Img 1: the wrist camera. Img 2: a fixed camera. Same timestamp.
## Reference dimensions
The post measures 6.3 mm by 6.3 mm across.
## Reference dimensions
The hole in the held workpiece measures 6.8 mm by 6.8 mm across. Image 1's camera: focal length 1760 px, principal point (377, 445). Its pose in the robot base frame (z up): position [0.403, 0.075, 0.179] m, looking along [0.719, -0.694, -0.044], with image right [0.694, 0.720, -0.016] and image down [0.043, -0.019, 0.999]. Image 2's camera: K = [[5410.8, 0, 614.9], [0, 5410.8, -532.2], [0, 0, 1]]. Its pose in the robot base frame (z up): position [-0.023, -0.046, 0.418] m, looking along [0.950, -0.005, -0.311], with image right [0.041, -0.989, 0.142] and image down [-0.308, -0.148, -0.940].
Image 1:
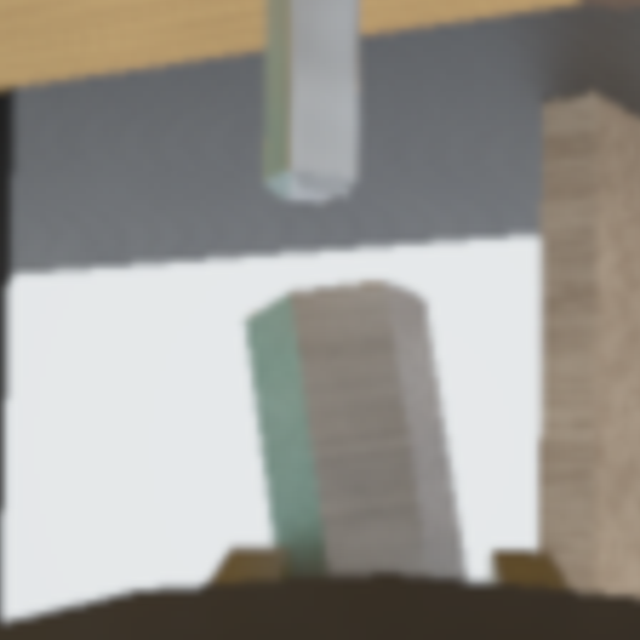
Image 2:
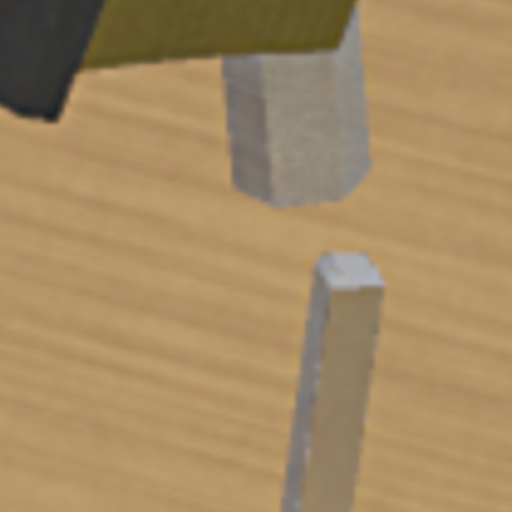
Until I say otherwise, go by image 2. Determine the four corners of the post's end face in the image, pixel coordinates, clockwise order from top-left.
(321, 250), (367, 249), (381, 271), (335, 273)
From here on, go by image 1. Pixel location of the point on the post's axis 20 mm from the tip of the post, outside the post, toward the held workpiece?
(305, 431)
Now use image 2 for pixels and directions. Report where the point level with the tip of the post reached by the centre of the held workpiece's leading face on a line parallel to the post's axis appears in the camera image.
(291, 265)
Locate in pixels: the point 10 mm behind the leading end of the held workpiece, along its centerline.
(295, 95)
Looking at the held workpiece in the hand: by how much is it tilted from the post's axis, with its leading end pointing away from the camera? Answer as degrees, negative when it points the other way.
-1
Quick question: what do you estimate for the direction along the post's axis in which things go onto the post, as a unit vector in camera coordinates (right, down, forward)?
[-0.14, 0.94, 0.31]
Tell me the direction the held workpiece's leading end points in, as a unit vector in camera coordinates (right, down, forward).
[0.06, 0.95, 0.29]
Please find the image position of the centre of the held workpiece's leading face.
(302, 180)
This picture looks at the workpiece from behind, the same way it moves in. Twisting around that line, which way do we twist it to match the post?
Clockwise.
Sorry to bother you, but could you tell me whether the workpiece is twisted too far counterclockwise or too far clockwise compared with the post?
Counterclockwise
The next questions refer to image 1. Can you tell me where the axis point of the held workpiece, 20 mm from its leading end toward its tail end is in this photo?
(369, 547)
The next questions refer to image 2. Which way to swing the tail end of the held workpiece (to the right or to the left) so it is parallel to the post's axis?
Right
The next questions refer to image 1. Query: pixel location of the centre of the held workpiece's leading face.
(334, 305)
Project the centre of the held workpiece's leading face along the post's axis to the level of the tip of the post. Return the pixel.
(336, 182)
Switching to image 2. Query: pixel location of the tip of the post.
(351, 261)
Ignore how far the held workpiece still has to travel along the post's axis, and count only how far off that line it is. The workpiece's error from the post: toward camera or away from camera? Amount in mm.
Toward camera, 2.8 mm.
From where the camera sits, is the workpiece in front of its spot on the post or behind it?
in front
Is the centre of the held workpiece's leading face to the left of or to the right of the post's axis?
Left
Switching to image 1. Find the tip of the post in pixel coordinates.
(309, 196)
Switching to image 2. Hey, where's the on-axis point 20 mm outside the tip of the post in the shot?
(375, 94)
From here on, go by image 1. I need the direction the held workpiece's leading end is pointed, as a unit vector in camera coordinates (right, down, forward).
[-0.14, -0.97, 0.18]
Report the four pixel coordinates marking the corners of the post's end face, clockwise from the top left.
(270, 198), (292, 188), (349, 194), (326, 204)
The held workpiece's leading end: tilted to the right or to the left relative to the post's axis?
Left
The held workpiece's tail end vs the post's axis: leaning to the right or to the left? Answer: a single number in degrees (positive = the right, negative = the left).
9
